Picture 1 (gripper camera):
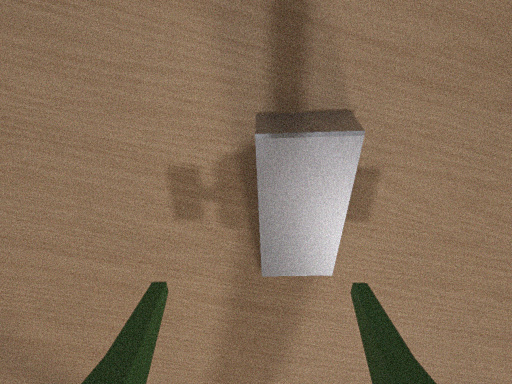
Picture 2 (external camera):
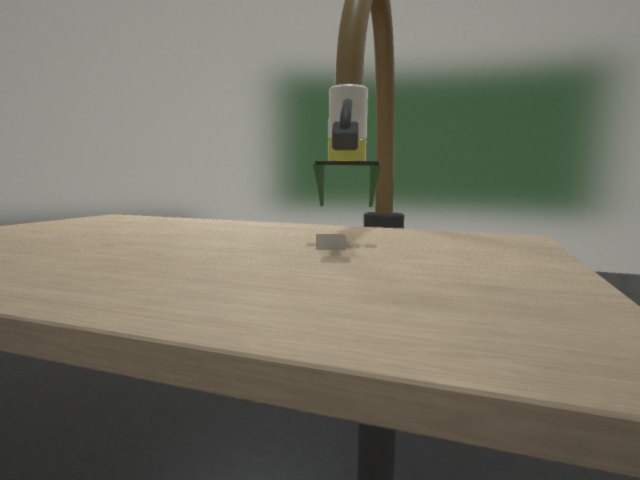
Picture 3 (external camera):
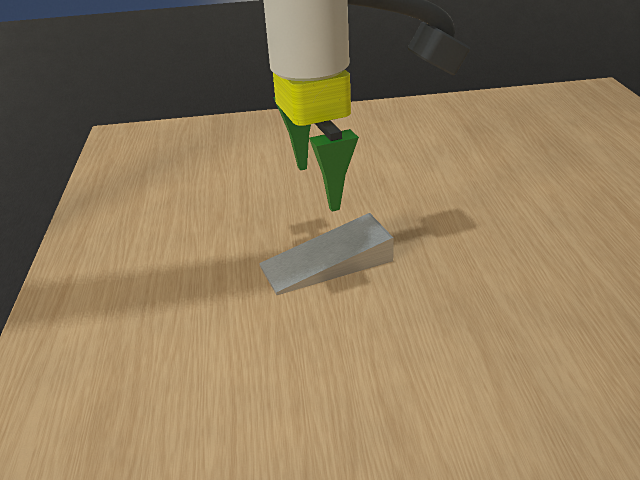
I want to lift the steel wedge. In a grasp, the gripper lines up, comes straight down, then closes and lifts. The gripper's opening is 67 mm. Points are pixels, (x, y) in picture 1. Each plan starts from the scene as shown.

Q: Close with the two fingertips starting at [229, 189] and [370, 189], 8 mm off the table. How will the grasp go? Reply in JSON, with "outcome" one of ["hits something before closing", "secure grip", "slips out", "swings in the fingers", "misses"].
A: {"outcome": "secure grip"}

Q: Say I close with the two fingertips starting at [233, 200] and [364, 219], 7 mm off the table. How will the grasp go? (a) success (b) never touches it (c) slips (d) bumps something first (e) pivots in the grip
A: a

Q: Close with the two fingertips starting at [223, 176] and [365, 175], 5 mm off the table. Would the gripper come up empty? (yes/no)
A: no

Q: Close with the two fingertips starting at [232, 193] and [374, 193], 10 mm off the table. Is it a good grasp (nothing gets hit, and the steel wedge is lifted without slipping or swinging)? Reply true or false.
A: true

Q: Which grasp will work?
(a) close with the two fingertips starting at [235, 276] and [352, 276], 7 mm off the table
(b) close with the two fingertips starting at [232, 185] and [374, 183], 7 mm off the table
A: (b)

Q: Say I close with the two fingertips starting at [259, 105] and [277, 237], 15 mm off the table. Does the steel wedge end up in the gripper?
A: No.

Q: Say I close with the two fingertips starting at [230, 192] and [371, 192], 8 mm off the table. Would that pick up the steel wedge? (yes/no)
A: yes
